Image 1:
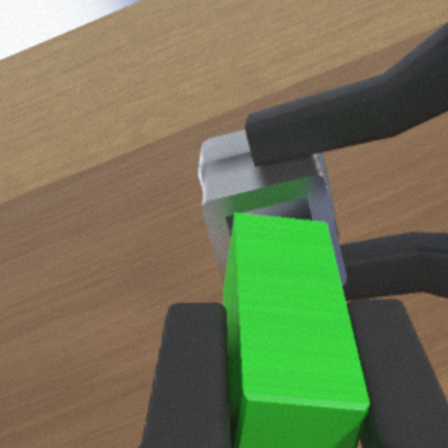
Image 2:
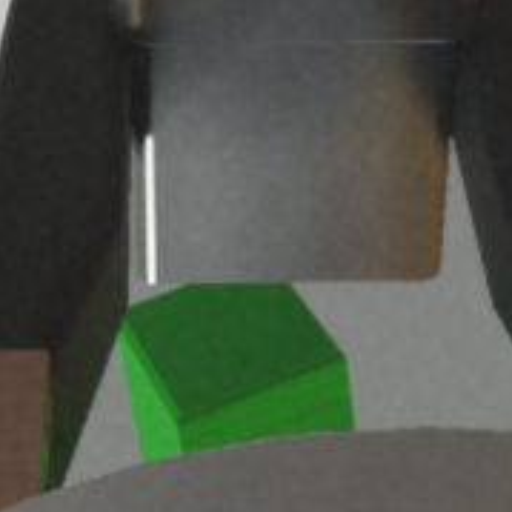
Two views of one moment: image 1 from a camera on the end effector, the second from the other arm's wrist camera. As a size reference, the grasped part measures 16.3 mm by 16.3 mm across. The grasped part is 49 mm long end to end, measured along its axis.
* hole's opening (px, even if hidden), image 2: (279, 189)
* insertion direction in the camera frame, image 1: [0.02, -0.41, 0.91]
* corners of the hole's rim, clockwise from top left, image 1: (225, 216), (307, 197), (324, 271), (245, 290)
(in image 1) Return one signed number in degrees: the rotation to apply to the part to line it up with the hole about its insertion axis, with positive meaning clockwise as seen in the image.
-22
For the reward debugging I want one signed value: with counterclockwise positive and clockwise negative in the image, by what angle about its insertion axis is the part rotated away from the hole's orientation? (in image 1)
-22°
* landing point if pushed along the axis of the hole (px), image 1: (269, 223)
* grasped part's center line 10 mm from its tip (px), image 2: (237, 410)
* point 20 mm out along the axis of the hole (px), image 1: (281, 288)
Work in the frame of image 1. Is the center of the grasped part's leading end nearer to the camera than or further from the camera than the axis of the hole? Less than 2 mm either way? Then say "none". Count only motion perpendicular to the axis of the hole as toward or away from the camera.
nearer
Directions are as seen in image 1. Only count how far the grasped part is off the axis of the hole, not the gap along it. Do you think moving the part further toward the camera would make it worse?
Yes
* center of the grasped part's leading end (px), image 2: (224, 329)
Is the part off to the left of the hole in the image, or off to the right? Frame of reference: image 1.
It's off to the left.
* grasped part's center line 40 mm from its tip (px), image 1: (290, 402)
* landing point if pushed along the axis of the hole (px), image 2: (225, 189)
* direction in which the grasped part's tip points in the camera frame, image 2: [-0.15, -0.88, -0.45]
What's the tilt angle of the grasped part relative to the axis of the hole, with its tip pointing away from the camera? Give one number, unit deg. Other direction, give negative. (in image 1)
-8
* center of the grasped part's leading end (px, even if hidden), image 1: (273, 255)
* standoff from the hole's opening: 15.5 mm
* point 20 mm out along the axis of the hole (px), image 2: (274, 368)
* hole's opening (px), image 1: (275, 244)
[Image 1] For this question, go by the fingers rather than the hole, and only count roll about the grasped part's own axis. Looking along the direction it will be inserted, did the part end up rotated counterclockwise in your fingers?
No
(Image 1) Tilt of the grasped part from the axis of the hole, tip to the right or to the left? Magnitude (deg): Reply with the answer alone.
0°
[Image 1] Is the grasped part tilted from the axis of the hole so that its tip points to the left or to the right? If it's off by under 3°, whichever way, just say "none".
none
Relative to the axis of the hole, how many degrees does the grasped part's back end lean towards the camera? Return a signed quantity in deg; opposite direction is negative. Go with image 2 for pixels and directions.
-1
